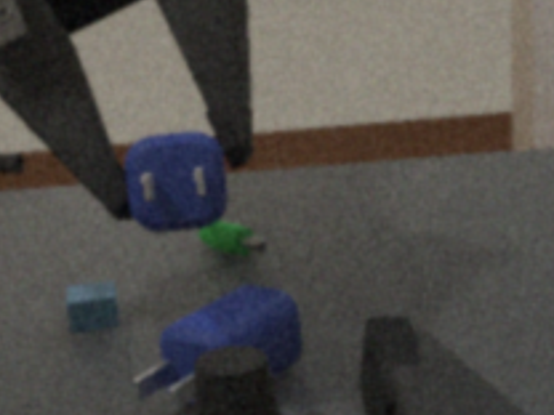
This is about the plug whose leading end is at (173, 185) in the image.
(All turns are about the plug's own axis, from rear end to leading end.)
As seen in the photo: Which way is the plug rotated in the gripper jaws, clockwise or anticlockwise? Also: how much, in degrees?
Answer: 20° clockwise
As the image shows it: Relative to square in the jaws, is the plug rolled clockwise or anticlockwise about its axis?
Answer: Clockwise
